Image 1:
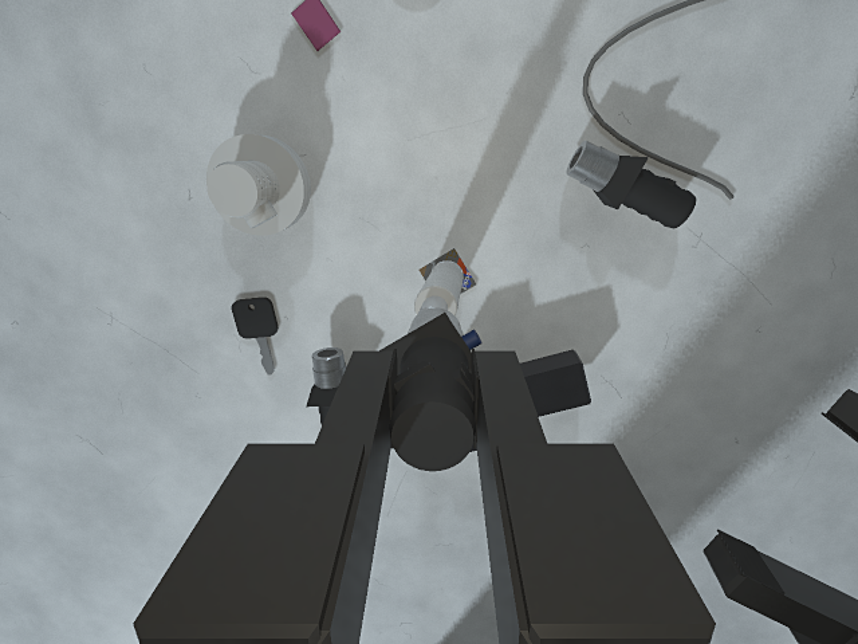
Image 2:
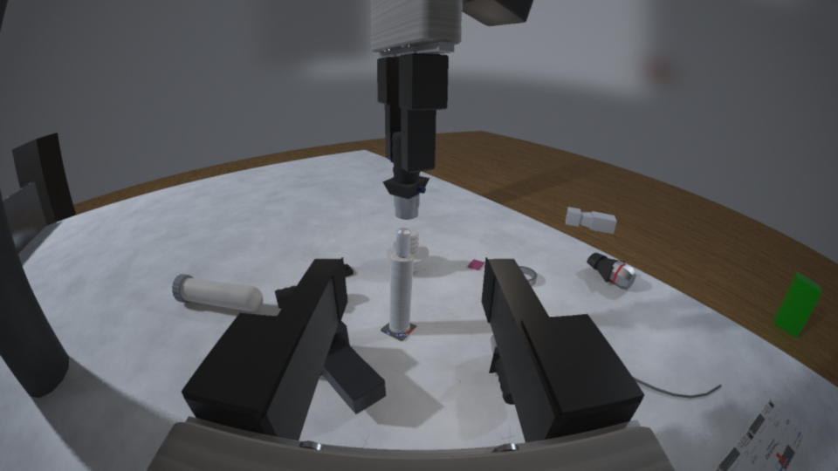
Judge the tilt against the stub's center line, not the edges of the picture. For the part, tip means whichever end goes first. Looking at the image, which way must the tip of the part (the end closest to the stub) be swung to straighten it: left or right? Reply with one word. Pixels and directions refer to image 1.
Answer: right
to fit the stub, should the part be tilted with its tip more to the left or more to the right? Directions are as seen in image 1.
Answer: right
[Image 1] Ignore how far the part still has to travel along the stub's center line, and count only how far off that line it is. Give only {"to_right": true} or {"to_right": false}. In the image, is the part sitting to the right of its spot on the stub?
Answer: {"to_right": true}
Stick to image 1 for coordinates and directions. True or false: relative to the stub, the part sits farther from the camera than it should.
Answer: False
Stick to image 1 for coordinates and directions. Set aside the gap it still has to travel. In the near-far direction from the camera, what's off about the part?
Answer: It's too near the camera.
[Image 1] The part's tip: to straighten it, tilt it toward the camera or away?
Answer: Away, by 4°.
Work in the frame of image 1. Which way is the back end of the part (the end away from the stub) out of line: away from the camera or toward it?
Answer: Away from the camera
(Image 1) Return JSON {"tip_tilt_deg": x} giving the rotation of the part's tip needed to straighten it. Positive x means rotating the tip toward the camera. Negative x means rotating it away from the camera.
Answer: {"tip_tilt_deg": -4}
